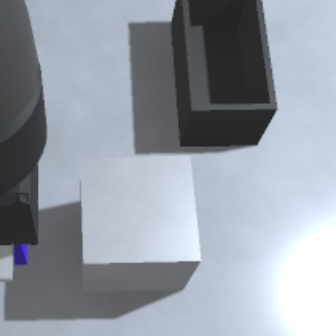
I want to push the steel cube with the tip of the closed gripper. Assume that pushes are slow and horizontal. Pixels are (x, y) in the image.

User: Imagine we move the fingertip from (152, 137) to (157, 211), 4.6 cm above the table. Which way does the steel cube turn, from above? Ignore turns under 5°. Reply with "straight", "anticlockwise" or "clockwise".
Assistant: clockwise
